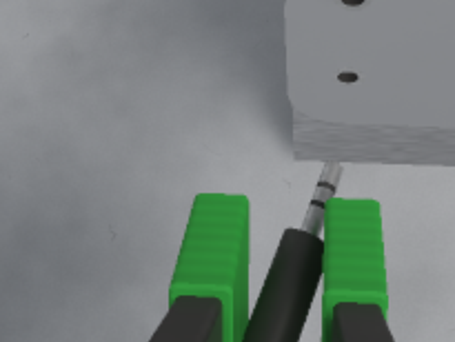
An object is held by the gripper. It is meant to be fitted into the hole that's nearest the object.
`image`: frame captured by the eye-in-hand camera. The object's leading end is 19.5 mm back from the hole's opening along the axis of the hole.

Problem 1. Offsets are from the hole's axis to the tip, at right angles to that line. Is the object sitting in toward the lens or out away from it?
in
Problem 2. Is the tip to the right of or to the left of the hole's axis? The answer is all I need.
left
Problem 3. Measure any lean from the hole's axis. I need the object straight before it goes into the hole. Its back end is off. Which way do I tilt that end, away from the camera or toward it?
Toward the camera.
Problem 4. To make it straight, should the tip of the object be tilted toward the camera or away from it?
The tip should be tilted 3° away from the camera.
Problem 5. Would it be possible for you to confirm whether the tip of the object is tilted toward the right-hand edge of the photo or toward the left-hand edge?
It is tilted toward the right-hand edge.
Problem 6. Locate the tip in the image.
[335, 163]
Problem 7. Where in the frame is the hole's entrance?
[347, 77]
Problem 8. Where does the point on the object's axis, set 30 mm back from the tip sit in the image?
[270, 340]
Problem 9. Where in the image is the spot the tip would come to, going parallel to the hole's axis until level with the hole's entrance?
[336, 68]
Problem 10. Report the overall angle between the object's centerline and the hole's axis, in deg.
19°
